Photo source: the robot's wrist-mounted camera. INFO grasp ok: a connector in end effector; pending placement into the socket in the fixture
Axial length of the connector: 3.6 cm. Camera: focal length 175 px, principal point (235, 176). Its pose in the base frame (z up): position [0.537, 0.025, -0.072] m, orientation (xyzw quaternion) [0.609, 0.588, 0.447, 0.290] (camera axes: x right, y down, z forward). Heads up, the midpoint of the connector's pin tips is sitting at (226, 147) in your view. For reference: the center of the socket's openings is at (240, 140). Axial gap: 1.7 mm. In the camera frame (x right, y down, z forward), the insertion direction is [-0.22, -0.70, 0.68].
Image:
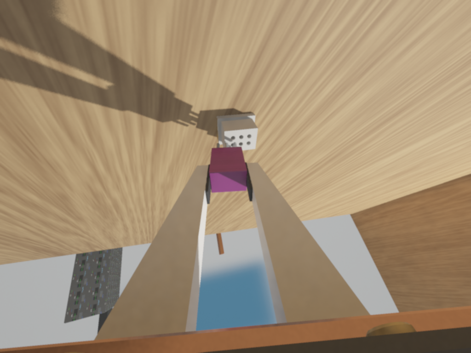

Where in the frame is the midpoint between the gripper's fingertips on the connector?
(227, 168)

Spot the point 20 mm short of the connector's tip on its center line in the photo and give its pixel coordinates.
(227, 164)

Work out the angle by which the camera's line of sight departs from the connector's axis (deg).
25°

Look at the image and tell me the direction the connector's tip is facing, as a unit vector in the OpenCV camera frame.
[-0.07, -0.56, 0.83]

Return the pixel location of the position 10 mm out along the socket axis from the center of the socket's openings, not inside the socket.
(245, 150)

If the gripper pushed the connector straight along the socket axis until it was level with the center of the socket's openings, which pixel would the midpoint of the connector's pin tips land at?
(226, 146)

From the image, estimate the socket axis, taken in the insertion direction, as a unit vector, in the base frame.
[0.30, 0.00, -0.95]

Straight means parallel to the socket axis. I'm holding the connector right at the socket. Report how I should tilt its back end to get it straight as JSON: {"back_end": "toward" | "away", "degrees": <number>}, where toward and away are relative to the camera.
{"back_end": "away", "degrees": 14}

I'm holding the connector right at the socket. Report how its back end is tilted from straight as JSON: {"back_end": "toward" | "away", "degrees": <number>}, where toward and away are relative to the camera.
{"back_end": "toward", "degrees": 14}

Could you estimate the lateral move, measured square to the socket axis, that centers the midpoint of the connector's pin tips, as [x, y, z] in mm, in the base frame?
[-2.7, 9.3, -0.9]

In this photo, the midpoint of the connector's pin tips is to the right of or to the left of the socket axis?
left

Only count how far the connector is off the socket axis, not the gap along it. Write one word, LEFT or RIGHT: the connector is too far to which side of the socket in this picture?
LEFT

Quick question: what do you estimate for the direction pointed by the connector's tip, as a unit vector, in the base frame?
[0.48, 0.16, -0.86]

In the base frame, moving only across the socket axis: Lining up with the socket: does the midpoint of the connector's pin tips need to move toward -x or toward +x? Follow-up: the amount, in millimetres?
-x, 2.7 mm
